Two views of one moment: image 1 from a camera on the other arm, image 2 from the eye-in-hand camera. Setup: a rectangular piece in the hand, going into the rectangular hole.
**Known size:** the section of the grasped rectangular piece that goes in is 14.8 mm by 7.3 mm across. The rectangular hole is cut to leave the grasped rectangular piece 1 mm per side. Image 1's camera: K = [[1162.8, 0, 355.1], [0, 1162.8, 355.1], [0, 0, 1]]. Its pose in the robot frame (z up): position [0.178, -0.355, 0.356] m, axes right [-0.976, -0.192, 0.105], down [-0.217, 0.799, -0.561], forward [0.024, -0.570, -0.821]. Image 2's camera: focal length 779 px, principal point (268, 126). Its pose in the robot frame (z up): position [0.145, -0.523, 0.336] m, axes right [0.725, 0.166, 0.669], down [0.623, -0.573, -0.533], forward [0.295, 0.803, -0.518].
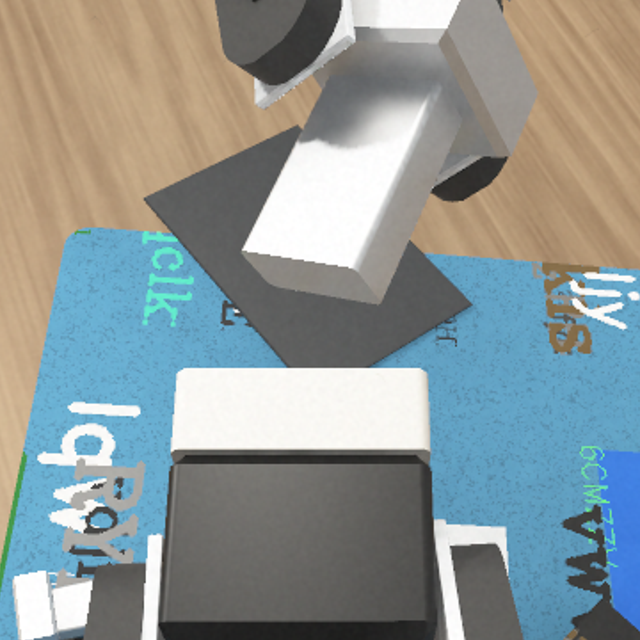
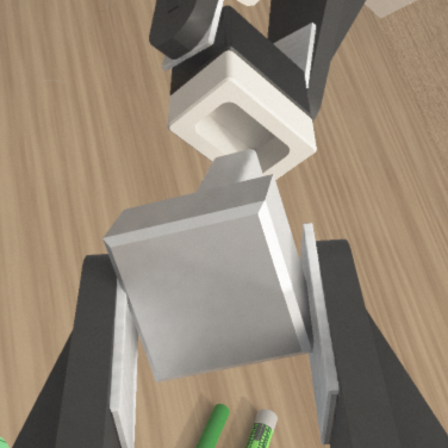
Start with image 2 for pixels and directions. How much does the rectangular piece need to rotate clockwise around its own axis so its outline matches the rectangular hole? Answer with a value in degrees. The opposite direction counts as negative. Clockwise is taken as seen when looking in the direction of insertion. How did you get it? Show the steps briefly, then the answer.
Across its leading end, its midline runs from (225, 199) to (267, 189)
Matched to the rectangular hole, that would run from (229, 207) to (262, 181)
So it's rolled about 25° clockwise
So: -25
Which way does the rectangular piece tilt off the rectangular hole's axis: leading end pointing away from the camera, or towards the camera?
away
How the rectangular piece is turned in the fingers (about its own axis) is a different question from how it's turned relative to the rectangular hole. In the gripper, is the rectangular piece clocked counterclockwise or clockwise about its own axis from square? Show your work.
Across its leading end, its midline runs from (225, 199) to (267, 189)
Square in the fingers, that would run from (224, 194) to (268, 195)
So it's rolled about 15° counterclockwise
So: counterclockwise
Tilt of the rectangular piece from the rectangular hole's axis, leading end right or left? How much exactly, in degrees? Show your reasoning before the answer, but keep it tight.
Leading end at (246, 194)
30 mm back along its center line: (212, 283)
If it were straight, that would be at (253, 354)
The difference has a component of 36.4 px left
At about 7.76 px/mm, that's 36.4 / 7.76 = 4.7 mm
Its back end leans asin(4.7 / 30) = 9° that way, so its leading end points right
So: right, 9°
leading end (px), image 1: (310, 277)
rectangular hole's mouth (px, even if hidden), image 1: (304, 403)
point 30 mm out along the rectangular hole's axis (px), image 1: (309, 159)
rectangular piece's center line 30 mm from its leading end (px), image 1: (417, 50)
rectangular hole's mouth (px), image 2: (243, 139)
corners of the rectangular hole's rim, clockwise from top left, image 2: (190, 128), (229, 98), (294, 150), (256, 177)
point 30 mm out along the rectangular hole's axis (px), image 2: (249, 272)
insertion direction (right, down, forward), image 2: [-0.05, -0.63, 0.77]
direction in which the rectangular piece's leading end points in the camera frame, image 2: [0.11, -0.29, 0.95]
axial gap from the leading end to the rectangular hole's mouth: 14.4 mm
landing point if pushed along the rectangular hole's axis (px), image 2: (243, 137)
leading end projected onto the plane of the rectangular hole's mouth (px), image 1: (308, 402)
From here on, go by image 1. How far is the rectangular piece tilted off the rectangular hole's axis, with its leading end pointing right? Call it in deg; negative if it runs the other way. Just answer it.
-23
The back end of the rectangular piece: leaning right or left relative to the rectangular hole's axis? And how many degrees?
right, 23°
